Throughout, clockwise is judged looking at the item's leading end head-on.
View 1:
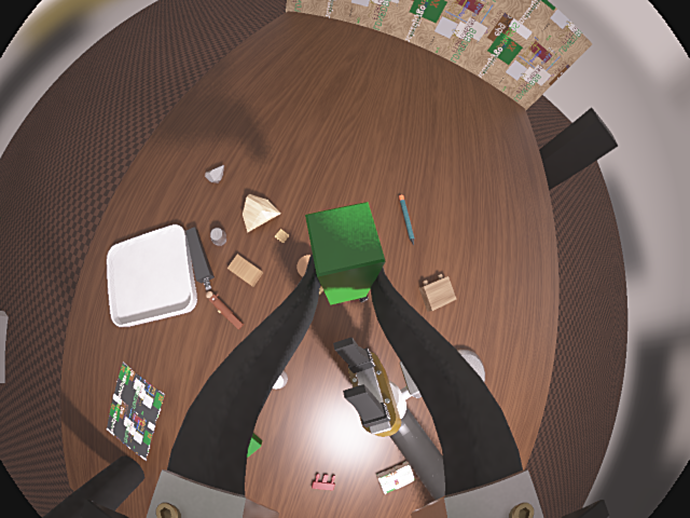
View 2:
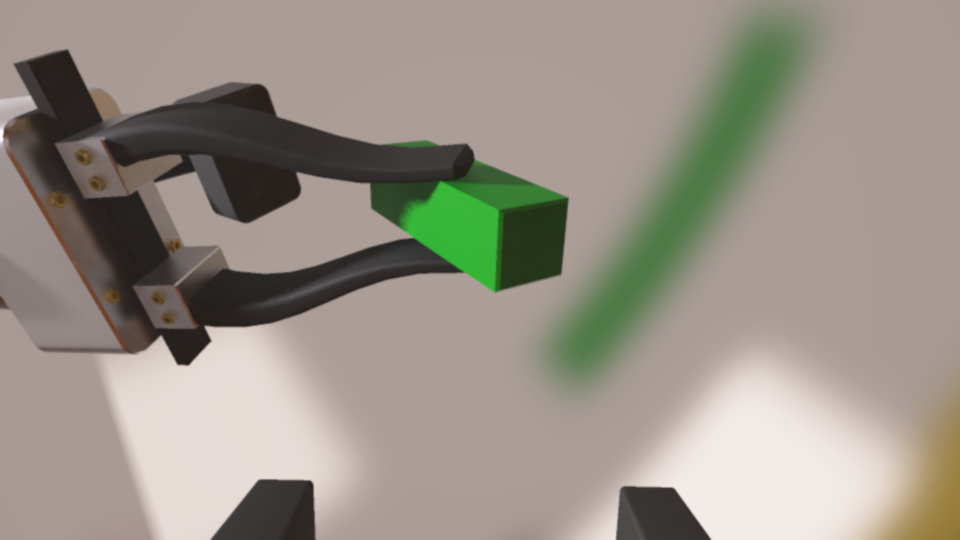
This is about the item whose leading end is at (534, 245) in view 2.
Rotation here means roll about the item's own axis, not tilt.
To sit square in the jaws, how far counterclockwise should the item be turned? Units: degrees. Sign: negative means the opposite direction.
13.1
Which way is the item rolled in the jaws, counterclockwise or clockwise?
clockwise
